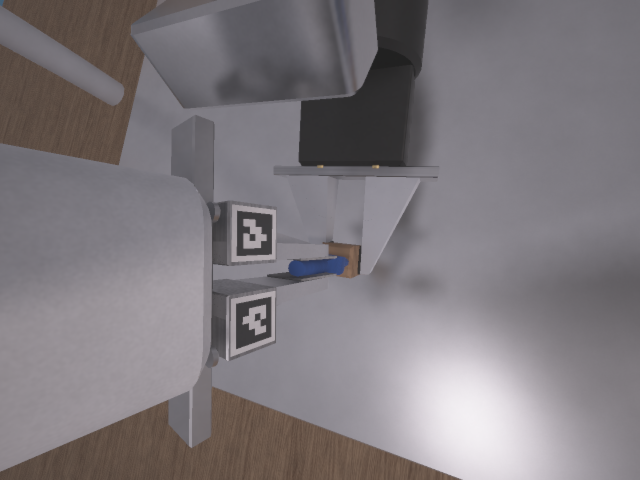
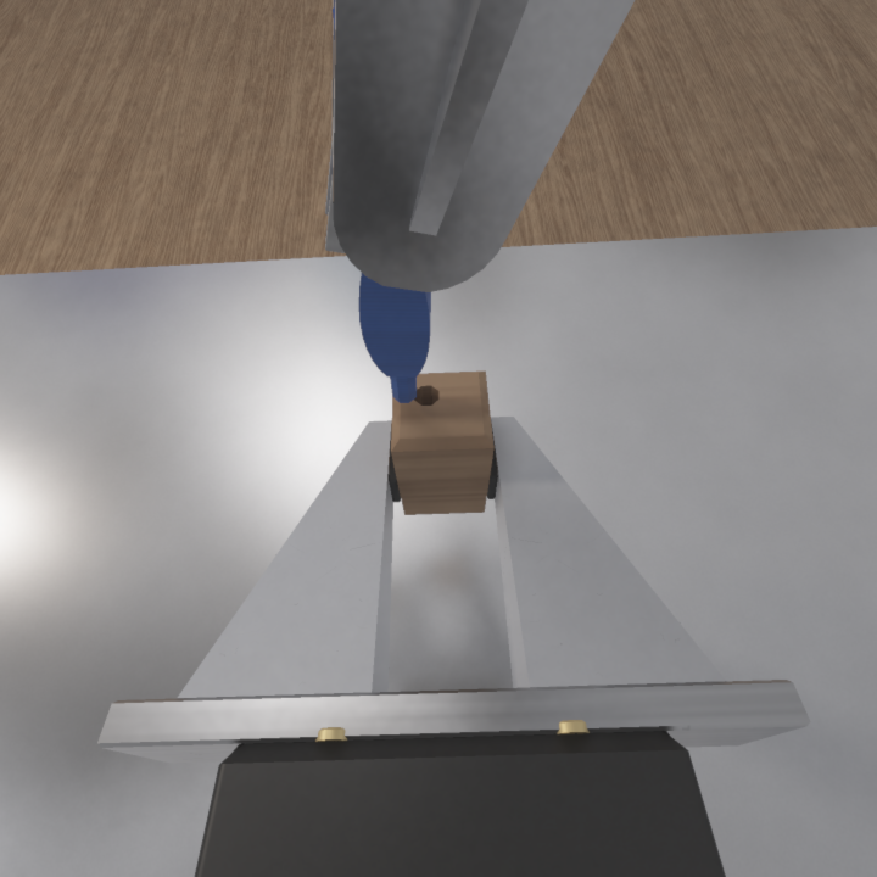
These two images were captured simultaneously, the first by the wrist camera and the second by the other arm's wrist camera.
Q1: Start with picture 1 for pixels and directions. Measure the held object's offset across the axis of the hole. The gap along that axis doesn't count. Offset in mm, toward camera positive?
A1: 4.6 mm
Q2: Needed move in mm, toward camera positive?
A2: -4.6 mm
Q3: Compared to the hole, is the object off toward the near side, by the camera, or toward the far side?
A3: Toward the near side, 4.6 mm.
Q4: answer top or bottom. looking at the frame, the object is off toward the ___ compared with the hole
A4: top
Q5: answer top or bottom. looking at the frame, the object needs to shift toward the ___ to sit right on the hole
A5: bottom
